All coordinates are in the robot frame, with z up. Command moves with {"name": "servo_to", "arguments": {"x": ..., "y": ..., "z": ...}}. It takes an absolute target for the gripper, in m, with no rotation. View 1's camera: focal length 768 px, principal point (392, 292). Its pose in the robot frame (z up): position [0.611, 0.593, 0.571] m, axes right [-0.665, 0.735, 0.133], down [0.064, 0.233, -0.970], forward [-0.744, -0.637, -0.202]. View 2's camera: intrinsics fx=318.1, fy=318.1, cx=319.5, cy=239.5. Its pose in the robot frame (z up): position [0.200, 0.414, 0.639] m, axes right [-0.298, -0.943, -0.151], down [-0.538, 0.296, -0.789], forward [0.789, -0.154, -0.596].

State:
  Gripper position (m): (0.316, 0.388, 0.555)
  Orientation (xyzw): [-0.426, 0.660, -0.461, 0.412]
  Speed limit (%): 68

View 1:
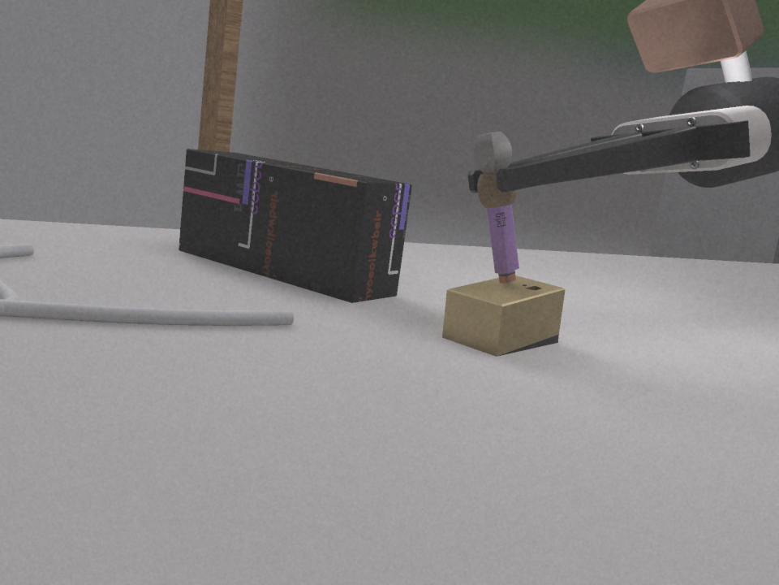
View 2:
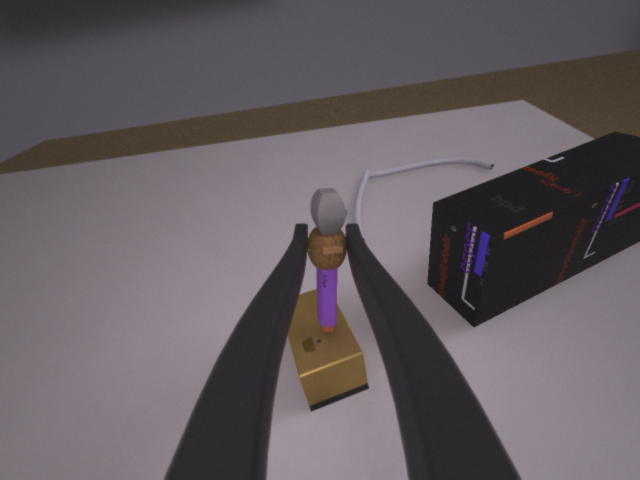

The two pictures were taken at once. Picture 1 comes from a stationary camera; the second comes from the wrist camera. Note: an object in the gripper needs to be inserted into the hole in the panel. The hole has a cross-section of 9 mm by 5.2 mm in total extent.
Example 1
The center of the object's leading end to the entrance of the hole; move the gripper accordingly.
{"name": "servo_to", "arguments": {"x": 0.310, "y": 0.399, "z": 0.554}}
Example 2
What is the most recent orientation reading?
[-0.426, 0.660, -0.461, 0.412]
